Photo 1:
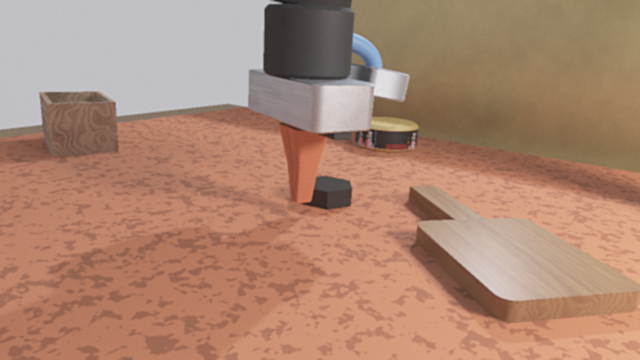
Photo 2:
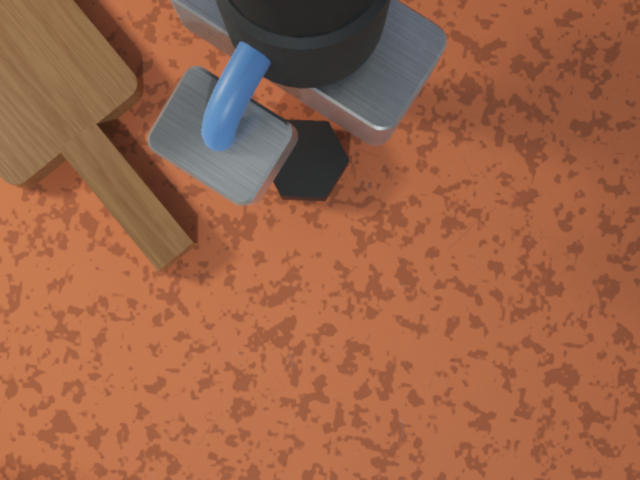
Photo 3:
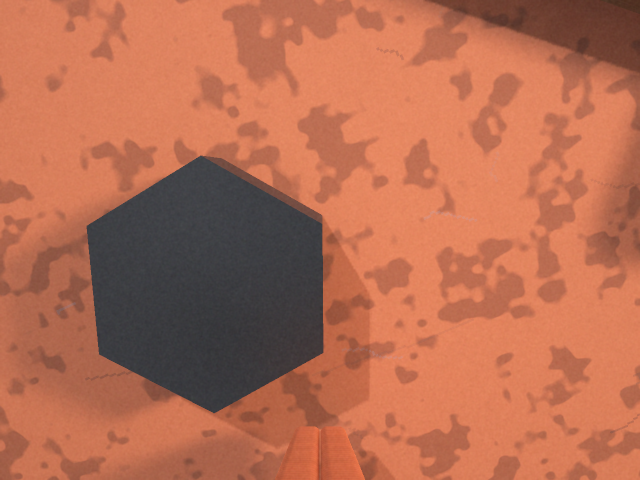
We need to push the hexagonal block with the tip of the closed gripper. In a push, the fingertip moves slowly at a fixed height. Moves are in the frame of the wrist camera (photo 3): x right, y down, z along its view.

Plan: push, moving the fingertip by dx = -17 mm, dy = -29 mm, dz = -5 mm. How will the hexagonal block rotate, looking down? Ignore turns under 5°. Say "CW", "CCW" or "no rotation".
no rotation
